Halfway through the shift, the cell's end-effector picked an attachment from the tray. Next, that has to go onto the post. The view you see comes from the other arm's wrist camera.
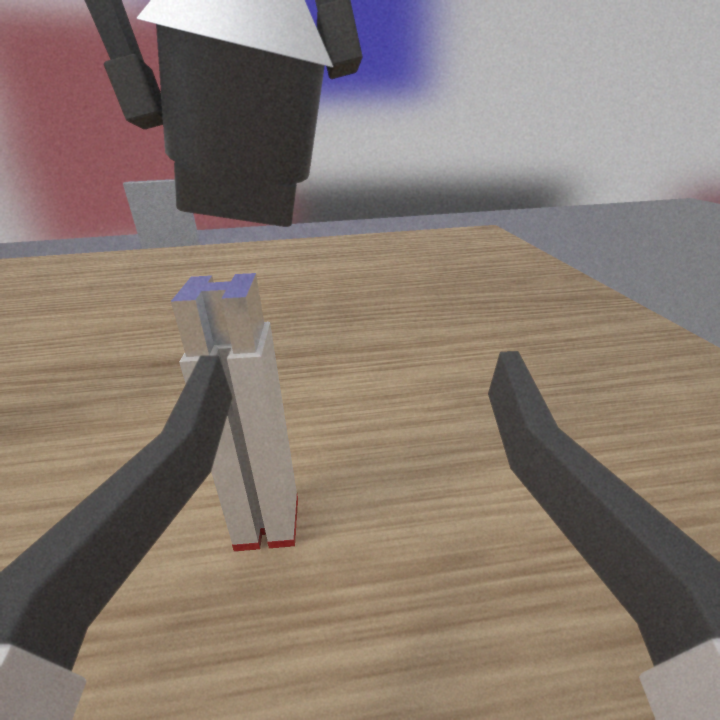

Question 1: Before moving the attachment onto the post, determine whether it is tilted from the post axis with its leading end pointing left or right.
left
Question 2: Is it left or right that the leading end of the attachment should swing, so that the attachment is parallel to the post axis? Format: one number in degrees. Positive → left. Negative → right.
-11
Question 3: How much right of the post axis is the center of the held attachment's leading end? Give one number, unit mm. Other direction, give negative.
13.0
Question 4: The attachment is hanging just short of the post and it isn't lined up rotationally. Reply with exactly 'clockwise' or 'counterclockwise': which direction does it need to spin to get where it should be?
clockwise
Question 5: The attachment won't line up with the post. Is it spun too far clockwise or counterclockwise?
It's spun 5° too far counterclockwise.
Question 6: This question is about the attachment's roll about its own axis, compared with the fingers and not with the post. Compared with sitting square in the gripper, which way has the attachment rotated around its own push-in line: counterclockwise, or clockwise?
It has rotated clockwise, by 5 degrees.
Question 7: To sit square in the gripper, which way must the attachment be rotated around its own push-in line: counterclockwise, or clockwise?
It must be rotated counterclockwise, by 5 degrees.
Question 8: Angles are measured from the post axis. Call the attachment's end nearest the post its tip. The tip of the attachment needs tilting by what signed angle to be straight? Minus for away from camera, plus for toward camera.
+15°
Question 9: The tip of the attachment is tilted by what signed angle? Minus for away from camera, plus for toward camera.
-15°
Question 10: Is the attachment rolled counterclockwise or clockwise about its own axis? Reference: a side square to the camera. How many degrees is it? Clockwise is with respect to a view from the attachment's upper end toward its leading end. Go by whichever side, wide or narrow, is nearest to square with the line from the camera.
3 degrees clockwise
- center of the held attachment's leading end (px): (239, 198)
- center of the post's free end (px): (216, 286)
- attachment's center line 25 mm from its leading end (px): (242, 114)
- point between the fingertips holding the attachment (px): (248, 95)
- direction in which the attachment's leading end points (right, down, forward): [-0.22, 0.74, 0.64]
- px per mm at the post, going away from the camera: 0.9
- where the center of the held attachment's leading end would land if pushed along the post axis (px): (253, 280)
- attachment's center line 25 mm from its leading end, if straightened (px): (224, 110)
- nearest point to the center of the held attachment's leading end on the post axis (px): (198, 202)
